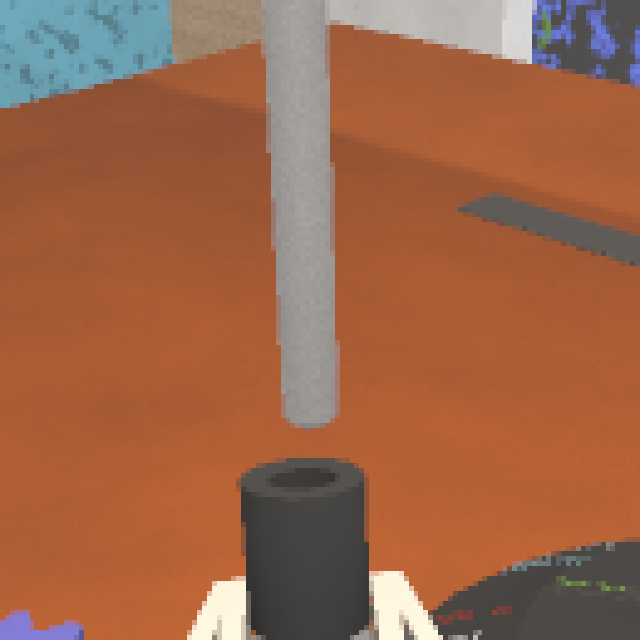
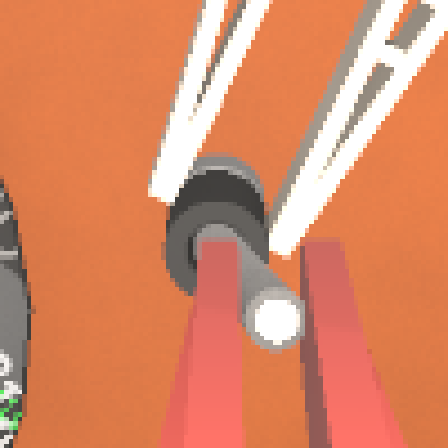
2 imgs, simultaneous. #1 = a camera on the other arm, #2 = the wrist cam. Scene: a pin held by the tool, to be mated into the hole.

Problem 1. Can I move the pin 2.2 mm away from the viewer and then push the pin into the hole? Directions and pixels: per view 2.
No. Tilt the pin's rear end 4 deg to the left and 11 deg away from the viewer, pivoting on its leading end. Then make that move, and push it straight in.
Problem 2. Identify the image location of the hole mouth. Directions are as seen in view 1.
(302, 477)
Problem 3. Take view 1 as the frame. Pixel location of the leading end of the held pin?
(310, 420)
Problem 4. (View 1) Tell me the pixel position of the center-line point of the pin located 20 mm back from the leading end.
(301, 194)
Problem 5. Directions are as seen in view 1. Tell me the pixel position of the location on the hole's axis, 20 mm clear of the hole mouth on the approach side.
(289, 249)
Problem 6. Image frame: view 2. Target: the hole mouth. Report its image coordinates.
(216, 251)
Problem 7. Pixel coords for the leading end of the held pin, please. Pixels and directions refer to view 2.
(216, 245)
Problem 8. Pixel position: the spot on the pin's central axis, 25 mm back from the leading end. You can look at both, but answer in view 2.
(235, 269)
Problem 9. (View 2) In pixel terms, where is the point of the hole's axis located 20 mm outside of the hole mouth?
(215, 307)
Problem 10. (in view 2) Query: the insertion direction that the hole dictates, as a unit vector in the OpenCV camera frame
[0.00, -0.16, 0.99]
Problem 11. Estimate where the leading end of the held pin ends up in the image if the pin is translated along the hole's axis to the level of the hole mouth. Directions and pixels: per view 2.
(216, 231)
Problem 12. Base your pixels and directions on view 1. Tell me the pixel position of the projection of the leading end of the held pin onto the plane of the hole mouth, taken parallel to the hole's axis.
(314, 484)
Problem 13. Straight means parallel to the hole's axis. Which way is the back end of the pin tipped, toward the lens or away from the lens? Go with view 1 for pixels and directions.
Toward the lens
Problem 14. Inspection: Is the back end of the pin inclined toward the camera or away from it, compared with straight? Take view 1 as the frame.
The back end is inclined 11° toward the camera.
